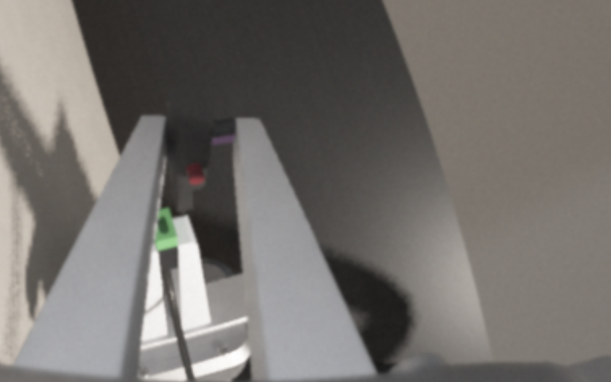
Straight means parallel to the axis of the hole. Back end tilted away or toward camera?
away

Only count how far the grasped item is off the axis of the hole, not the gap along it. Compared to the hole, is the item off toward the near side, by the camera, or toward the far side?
Toward the far side, 1.0 mm.

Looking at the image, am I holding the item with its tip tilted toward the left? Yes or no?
Yes

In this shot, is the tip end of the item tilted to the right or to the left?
It's tilted to the left.

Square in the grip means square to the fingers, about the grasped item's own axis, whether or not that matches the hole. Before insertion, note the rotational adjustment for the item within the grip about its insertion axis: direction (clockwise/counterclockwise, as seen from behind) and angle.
Clockwise, 15°

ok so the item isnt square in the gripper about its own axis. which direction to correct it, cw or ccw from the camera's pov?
cw

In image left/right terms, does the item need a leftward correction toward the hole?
Yes

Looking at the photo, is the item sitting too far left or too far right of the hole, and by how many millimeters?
Too far right, 5.0 mm
